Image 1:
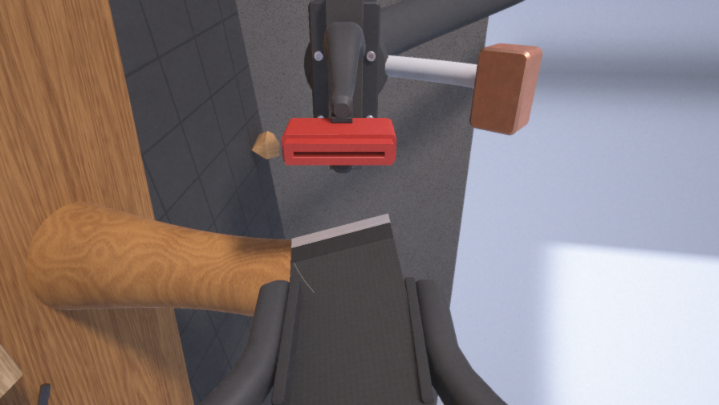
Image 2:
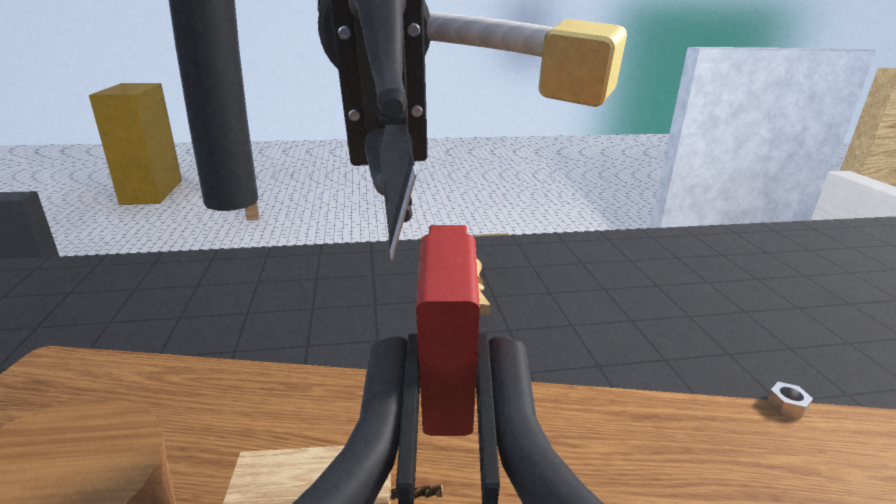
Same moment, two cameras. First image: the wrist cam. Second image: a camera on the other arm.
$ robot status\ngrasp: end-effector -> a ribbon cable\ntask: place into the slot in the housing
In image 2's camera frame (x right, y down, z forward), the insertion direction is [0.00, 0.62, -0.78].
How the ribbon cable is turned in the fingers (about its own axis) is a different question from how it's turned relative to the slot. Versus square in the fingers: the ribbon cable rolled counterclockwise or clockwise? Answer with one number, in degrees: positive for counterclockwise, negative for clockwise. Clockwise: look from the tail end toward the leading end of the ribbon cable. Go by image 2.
15
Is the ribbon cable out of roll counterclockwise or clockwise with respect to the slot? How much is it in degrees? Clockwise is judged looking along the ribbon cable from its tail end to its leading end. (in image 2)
Counterclockwise, 16 degrees
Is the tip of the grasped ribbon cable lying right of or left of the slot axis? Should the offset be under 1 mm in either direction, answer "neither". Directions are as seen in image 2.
Left
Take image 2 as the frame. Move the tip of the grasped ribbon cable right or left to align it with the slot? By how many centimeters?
Right, 1.20 cm
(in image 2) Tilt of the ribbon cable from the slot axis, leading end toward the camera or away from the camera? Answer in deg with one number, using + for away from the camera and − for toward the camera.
4
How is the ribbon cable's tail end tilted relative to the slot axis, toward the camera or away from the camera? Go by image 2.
Toward
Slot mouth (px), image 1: (338, 154)
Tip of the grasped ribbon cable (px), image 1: (339, 226)
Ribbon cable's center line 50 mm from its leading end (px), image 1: (353, 391)
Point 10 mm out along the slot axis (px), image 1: (337, 166)
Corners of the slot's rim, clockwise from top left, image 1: (293, 152), (384, 152), (384, 156), (293, 156)
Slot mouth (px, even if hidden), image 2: (448, 291)
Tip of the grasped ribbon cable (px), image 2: (403, 220)
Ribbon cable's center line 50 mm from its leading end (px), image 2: (389, 127)
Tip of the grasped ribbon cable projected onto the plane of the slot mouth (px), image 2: (394, 288)
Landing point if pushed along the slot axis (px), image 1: (341, 186)
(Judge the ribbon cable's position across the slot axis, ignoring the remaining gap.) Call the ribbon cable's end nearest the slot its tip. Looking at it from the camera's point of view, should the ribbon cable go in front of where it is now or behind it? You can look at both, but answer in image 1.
front
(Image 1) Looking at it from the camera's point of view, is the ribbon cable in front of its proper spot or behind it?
behind
